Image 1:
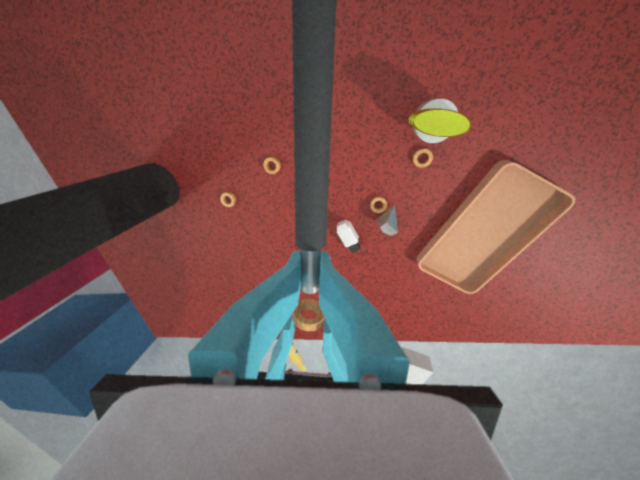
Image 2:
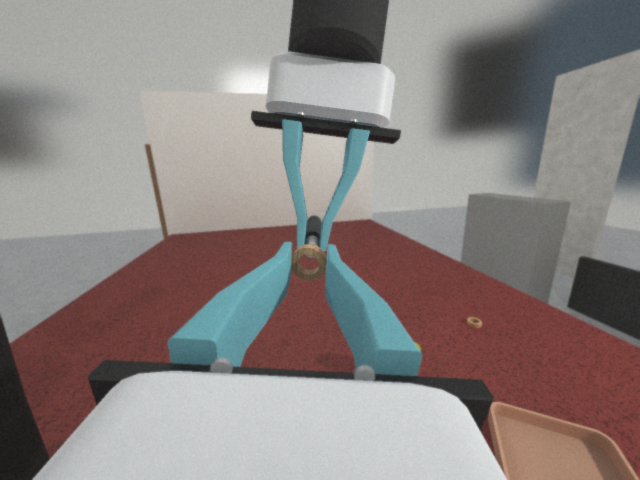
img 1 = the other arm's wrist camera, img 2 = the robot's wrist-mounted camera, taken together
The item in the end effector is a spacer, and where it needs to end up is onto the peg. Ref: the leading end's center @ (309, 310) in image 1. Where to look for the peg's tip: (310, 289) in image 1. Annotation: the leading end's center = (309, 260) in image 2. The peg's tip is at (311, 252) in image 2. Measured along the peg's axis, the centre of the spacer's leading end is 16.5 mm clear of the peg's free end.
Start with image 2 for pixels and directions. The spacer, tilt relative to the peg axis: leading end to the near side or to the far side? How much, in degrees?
near side, 8°
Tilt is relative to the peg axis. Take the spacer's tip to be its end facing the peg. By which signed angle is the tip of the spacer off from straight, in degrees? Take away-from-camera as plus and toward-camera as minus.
-8°
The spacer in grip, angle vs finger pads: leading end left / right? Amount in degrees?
right, 7°
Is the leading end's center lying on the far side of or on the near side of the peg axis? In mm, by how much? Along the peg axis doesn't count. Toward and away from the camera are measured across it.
far side, 1 mm
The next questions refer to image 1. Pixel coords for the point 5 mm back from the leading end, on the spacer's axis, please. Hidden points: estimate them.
(308, 316)
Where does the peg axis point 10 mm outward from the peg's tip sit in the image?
(309, 303)
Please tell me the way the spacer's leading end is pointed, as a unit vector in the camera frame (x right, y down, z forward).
[0.14, -0.84, -0.53]
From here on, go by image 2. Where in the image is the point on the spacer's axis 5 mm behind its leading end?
(308, 263)
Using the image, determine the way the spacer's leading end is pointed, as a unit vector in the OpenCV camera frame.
[0.12, -0.31, 0.94]
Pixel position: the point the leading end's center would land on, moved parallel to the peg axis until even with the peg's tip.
(310, 253)
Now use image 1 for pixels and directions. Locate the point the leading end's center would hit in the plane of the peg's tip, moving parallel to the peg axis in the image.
(309, 289)
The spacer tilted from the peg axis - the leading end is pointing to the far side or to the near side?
near side
